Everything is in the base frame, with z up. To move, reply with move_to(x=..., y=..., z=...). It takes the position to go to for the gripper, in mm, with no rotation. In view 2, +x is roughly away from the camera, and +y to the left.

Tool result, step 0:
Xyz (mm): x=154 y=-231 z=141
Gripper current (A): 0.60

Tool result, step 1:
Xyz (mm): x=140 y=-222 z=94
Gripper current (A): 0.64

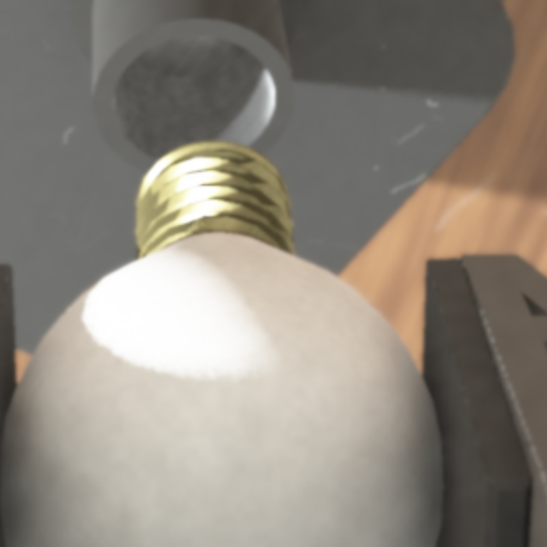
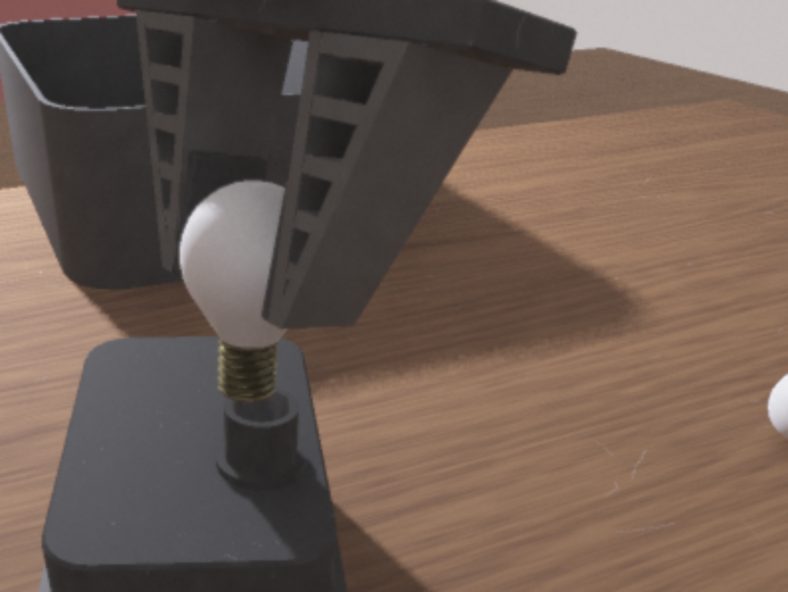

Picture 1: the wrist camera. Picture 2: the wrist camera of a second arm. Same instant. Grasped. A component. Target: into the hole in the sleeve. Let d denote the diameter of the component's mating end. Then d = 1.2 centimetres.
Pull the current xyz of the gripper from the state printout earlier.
x=140 y=-222 z=94
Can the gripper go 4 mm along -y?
move_to(x=140, y=-226, z=94)
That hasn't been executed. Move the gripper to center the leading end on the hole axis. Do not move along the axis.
move_to(x=144, y=-225, z=94)
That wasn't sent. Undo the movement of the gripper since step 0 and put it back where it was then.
move_to(x=154, y=-231, z=141)
